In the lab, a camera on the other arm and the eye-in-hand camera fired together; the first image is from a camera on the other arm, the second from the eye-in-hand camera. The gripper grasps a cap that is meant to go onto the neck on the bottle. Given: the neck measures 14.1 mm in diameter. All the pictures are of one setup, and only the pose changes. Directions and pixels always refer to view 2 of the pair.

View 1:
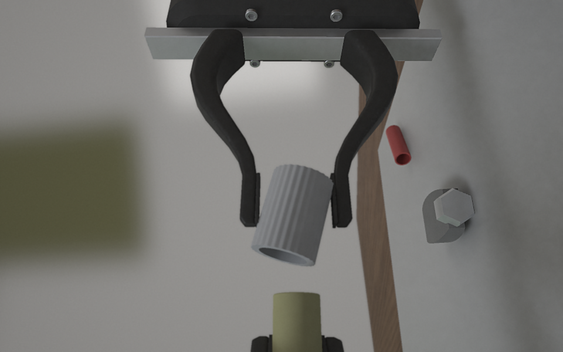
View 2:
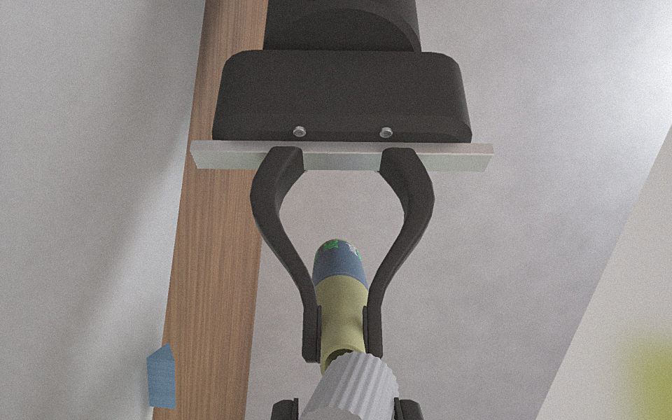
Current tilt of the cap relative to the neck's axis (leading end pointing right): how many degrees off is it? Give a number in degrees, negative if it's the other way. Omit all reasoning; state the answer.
14.8

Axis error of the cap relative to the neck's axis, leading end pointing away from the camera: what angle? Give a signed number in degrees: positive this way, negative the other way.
1.9

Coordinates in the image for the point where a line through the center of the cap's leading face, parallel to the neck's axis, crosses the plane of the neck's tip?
(358, 366)

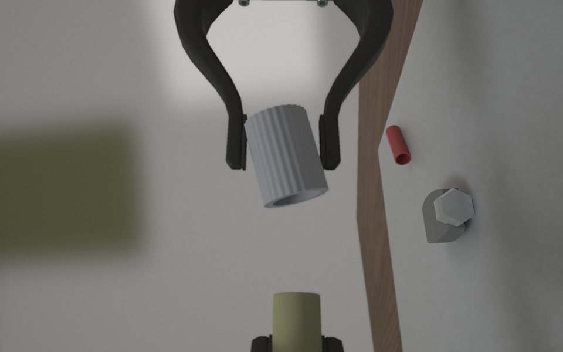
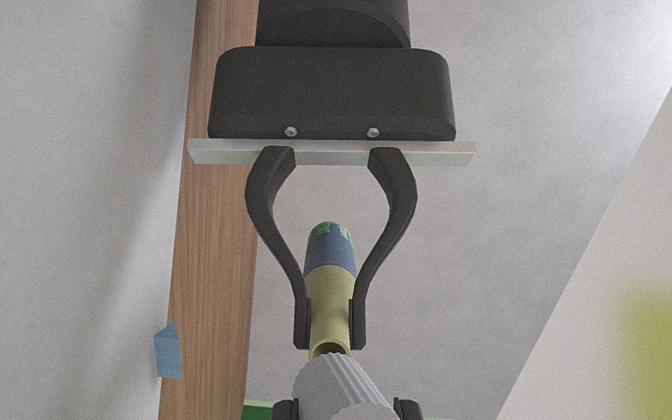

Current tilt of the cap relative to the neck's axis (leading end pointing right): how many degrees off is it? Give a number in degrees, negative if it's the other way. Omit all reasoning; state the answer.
-14.6

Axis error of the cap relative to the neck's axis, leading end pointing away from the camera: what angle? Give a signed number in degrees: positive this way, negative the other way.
9.7

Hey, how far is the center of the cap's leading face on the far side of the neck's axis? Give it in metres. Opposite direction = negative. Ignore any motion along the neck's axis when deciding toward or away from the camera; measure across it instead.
-0.008

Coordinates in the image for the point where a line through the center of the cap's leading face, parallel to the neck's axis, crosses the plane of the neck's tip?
(329, 335)

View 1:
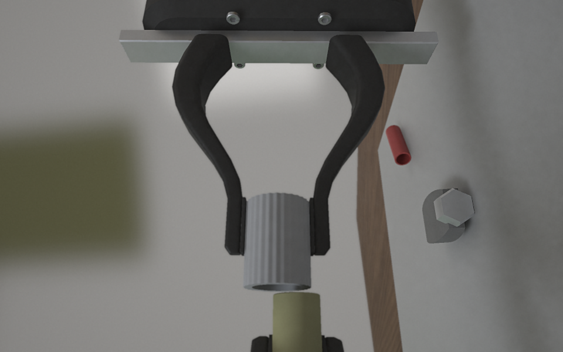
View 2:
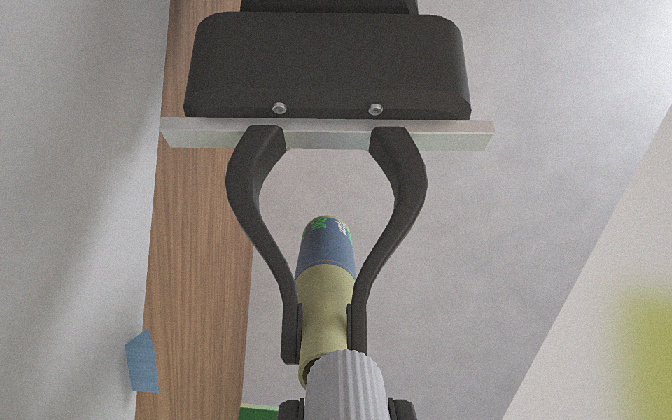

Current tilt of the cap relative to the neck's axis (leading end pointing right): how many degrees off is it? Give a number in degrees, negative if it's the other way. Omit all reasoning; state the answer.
0.0

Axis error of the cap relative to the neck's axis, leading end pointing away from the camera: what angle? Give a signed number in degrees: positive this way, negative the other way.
0.0

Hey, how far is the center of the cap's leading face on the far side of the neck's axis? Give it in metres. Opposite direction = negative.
0.001

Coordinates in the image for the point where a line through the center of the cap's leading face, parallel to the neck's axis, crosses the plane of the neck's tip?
(344, 378)

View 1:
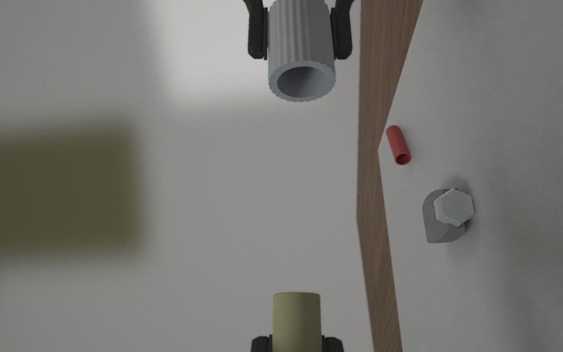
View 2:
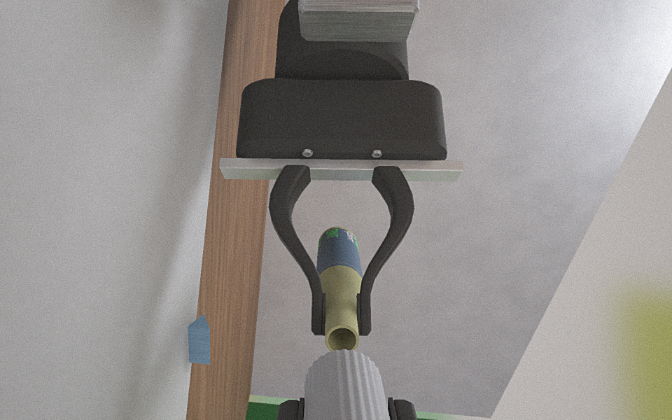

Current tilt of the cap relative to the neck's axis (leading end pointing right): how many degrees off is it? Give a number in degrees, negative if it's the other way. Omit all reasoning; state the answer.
-1.6

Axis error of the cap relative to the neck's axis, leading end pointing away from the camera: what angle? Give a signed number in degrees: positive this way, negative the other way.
0.0

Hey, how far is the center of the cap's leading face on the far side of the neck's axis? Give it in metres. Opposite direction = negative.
-0.023

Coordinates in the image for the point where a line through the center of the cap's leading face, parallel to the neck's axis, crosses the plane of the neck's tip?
(338, 289)
